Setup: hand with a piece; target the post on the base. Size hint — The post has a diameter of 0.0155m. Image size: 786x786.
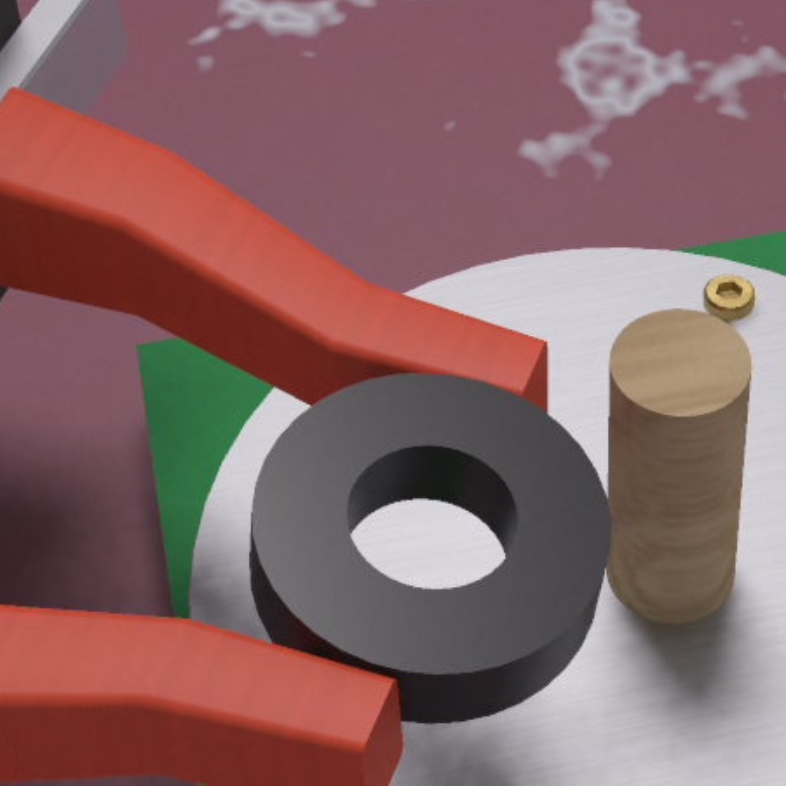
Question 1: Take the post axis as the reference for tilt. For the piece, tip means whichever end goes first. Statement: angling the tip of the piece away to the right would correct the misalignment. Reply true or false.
true
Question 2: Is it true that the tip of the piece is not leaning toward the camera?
Yes
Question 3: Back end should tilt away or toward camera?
away
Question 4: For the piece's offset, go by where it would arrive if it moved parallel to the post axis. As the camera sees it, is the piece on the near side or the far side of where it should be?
the near side
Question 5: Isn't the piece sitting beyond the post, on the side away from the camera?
No
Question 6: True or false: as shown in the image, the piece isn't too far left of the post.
False
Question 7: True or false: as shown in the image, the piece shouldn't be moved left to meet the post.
True
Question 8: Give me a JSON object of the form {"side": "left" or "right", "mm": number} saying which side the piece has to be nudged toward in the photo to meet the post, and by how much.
{"side": "right", "mm": 26.8}
